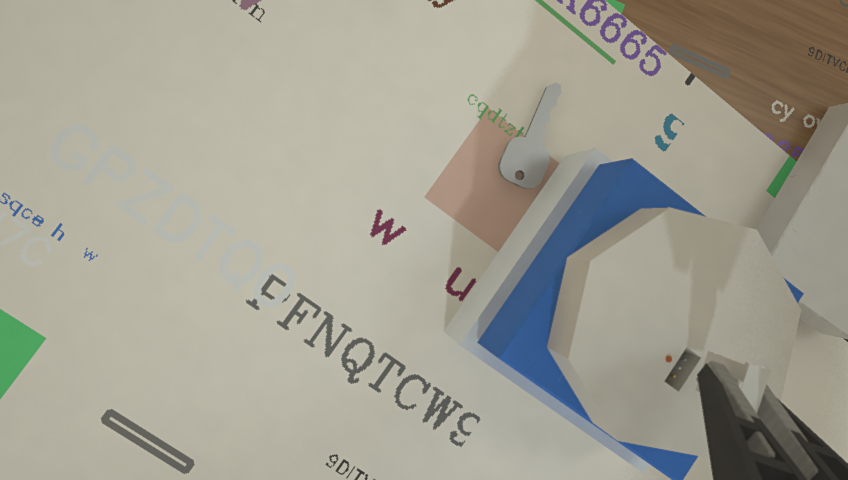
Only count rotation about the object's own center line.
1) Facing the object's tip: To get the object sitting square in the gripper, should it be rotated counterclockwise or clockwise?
Counterclockwise
